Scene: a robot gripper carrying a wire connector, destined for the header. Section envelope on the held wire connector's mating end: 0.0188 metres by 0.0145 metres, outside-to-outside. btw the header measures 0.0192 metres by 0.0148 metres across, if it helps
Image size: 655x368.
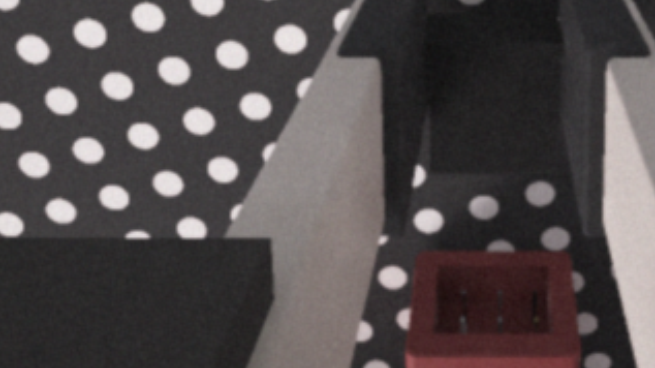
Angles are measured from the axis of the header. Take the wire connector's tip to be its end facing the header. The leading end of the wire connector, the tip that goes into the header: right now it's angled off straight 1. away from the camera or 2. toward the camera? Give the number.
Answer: 2

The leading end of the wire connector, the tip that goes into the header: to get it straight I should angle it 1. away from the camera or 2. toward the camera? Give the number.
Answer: 1

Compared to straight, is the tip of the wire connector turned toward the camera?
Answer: Yes
